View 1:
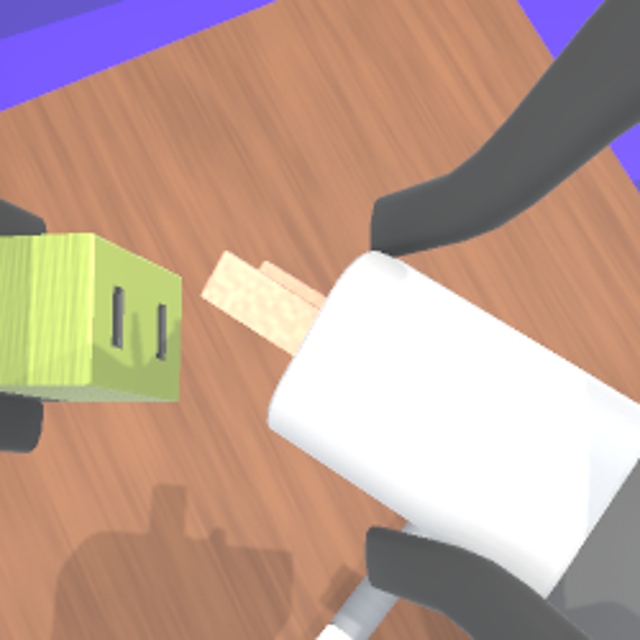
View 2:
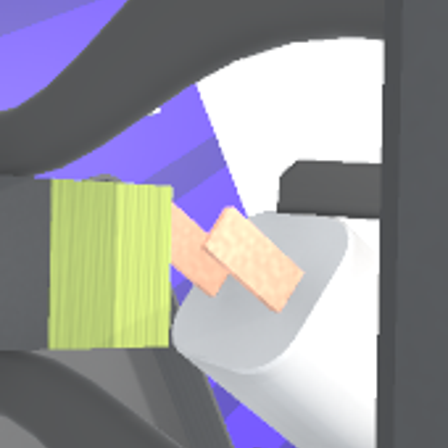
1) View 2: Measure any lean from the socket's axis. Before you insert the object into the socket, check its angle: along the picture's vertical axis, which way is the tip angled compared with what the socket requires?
Up
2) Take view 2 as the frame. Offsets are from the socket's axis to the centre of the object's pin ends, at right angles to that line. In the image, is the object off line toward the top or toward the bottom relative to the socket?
Toward the top
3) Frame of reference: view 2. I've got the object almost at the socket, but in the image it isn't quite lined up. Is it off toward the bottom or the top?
top
